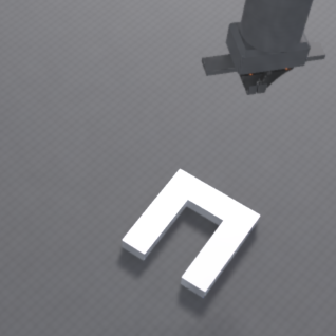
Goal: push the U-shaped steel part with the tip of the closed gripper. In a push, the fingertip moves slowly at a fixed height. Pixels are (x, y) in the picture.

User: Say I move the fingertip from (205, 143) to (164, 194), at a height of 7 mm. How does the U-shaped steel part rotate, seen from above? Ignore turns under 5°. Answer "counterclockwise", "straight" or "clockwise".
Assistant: counterclockwise
